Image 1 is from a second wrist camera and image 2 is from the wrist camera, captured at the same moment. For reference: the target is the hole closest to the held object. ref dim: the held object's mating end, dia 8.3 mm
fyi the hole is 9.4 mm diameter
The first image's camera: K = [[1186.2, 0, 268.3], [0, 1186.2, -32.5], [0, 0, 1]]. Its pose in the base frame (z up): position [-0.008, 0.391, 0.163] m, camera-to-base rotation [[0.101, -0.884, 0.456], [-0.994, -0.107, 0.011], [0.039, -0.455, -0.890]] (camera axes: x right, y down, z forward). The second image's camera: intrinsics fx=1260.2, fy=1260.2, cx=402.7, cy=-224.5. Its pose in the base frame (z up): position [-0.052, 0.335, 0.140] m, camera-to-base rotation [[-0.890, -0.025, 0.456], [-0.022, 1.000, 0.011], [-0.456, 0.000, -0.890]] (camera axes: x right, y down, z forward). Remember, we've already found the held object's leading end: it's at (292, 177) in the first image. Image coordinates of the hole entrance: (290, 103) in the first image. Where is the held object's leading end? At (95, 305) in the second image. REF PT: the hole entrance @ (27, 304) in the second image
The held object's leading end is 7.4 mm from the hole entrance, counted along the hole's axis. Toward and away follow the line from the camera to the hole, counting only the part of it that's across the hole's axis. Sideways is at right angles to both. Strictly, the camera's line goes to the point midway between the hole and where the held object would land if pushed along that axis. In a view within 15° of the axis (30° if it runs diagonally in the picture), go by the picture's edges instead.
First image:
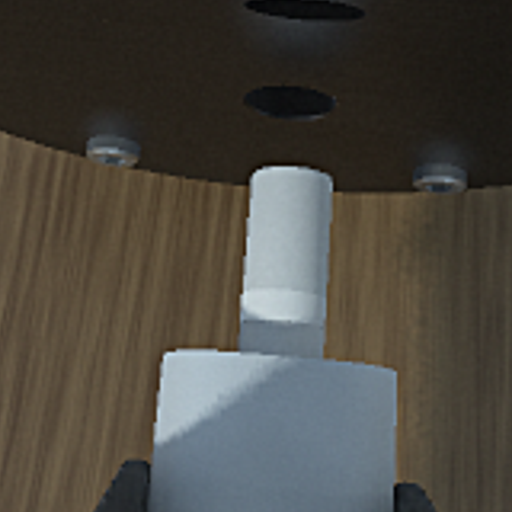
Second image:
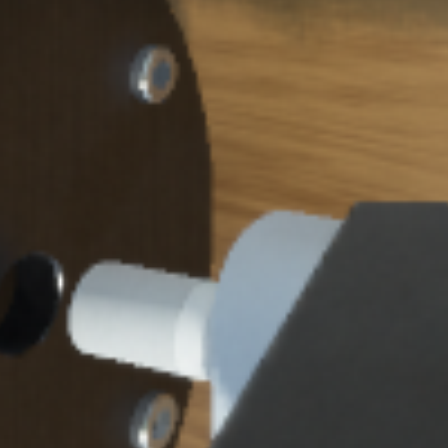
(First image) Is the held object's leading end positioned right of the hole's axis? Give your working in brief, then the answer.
Tip at (292, 177), hole at (290, 103)
Gap along the axis ≈ 7.4 mm
Pushed straight in, it lands at (297, 108)
Its miss has a component of 7.1 px right
Scale that way ≈ 9.53 px/mm
Offset = 7.1 / 9.53 = 0.7 mm
Final answer: yes
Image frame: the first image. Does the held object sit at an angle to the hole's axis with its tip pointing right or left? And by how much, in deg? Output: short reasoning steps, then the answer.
Tip at (292, 177)
20 mm back along its center line: (278, 381)
If it were straight, that would be at (278, 380)
The difference has a component of 0.4 px right
At about 10.51 px/mm, that's 0.4 / 10.51 = 0.0 mm
Its rear end leans asin(0.0 / 20) = 0° that way
Final answer: 0°
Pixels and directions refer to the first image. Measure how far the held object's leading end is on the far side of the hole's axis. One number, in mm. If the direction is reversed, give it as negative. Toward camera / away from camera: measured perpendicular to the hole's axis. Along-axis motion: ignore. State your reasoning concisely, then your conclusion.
The first image: tip at (292, 177), hole at (290, 103)
The second image: tip at (95, 305), hole at (27, 304)
Let g be the gap along the axis, d the offset away from the first image's camera, and s the offset to the right in the first image
s ≈ 0.7 mm
In the first image it looks 7.5 mm out along the axis: 0.94 g + 0.35 d = 7.5
In the second image it looks -1.4 mm across the axis (down is positive): -0.51 d - 0.86 s = -1.4
Solving: g = 7.4 mm, d = 1.6 mm
Final answer: 1.6
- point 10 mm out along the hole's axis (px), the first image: (283, 196)
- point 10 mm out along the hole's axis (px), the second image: (106, 324)
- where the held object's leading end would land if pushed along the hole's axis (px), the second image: (37, 291)
